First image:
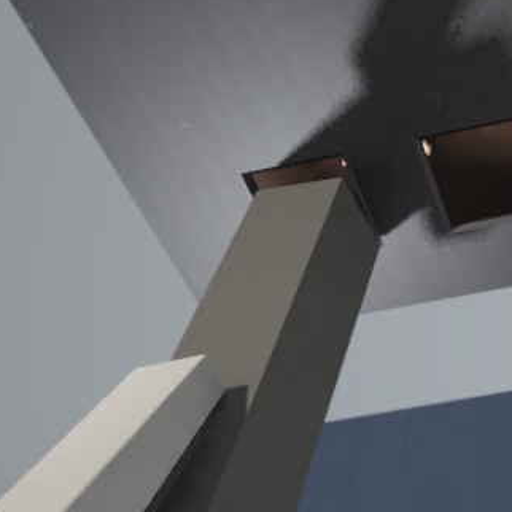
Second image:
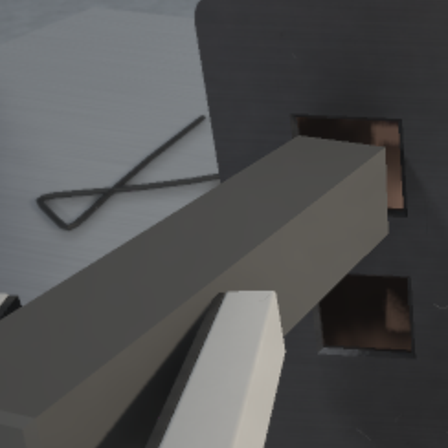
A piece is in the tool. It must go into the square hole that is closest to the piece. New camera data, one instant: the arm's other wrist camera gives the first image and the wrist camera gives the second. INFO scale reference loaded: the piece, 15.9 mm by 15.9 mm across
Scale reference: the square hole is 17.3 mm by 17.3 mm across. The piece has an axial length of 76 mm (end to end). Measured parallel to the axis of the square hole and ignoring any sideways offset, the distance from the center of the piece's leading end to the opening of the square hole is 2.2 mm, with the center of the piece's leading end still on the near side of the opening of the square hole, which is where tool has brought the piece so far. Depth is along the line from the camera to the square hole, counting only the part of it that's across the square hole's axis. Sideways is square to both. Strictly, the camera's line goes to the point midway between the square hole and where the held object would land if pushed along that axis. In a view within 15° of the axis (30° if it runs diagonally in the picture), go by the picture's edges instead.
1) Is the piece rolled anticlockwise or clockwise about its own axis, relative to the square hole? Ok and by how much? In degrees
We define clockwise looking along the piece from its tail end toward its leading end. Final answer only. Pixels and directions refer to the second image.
0°
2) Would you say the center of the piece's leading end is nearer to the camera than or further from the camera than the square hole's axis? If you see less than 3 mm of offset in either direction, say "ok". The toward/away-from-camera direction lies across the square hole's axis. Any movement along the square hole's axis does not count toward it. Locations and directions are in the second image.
ok
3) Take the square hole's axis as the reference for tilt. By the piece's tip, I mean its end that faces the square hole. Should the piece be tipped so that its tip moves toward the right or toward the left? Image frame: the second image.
Its tip should move toward the left.
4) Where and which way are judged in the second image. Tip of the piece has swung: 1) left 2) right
2
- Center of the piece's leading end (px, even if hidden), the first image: (322, 216)
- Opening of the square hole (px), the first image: (314, 211)
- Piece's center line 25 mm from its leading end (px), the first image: (279, 319)
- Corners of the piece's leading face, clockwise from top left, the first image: (265, 190), (341, 178), (375, 240), (304, 250)
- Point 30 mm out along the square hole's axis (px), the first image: (258, 304)
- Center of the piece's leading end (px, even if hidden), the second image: (345, 183)
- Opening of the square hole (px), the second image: (349, 167)
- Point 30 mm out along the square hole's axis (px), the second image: (294, 261)
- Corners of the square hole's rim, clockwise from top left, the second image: (295, 118), (397, 123), (402, 213), (305, 208)
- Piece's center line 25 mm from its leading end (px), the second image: (266, 245)
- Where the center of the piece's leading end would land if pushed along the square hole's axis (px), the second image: (349, 177)
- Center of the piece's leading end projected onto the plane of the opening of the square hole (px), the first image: (325, 210)
